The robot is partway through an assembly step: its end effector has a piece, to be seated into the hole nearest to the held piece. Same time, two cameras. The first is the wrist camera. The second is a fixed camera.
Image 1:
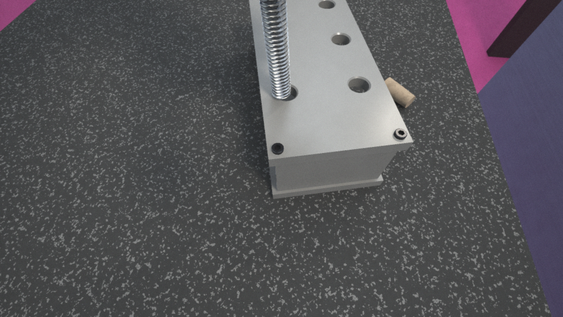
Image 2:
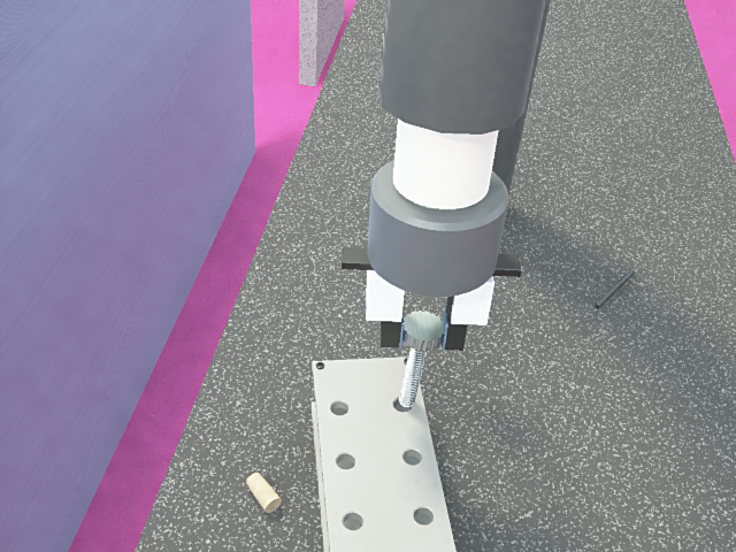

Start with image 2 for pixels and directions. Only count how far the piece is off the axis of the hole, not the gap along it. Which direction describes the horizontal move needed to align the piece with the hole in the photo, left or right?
Left
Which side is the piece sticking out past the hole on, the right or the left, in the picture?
right
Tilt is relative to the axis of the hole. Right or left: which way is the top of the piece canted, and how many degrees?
Right, 3 degrees
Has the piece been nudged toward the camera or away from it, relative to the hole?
Away from it
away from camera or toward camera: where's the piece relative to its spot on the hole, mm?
away from camera, 2.2 mm
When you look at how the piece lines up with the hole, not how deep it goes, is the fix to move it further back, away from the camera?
No
